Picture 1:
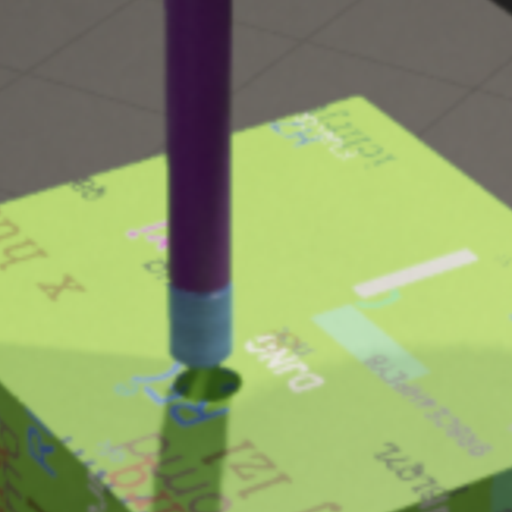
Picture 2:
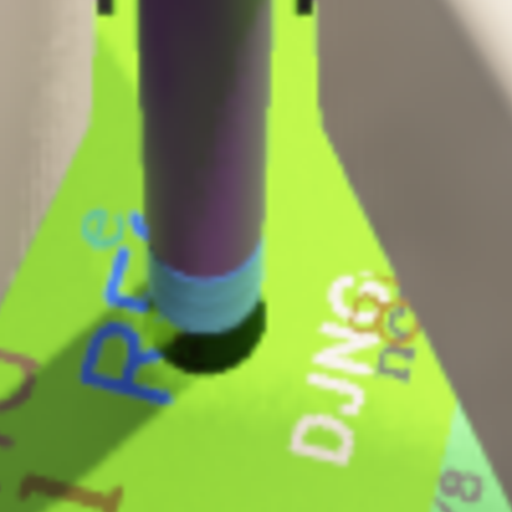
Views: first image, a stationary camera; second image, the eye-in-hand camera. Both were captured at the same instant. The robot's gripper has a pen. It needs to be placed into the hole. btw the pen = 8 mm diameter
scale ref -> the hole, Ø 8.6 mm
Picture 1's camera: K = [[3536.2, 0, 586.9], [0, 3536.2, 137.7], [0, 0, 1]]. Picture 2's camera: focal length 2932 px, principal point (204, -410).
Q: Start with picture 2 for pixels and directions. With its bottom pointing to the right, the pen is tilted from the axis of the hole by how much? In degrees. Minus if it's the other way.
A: -2

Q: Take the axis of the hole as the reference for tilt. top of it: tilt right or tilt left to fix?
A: left

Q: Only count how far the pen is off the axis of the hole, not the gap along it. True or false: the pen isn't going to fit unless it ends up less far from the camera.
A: True

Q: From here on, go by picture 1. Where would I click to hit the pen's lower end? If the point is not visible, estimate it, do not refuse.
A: (200, 356)

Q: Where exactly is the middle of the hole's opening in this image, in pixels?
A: (208, 383)

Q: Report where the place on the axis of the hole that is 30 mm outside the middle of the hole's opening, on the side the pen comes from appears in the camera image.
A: (200, 170)

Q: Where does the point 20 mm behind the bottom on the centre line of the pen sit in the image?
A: (199, 213)

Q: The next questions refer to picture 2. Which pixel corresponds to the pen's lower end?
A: (204, 282)

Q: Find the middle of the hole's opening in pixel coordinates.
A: (206, 316)

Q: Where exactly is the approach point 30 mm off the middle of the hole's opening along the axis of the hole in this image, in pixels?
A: (187, 145)

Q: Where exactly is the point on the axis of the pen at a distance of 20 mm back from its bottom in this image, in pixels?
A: (204, 168)

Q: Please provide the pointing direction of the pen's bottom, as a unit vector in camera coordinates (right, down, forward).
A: [0.00, 0.56, 0.83]

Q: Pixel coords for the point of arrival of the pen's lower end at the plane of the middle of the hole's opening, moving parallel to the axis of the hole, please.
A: (206, 299)

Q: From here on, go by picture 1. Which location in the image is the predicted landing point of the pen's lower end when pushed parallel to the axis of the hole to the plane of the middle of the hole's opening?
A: (201, 379)

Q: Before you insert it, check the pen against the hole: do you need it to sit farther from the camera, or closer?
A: Closer

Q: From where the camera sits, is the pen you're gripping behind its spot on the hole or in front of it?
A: Behind
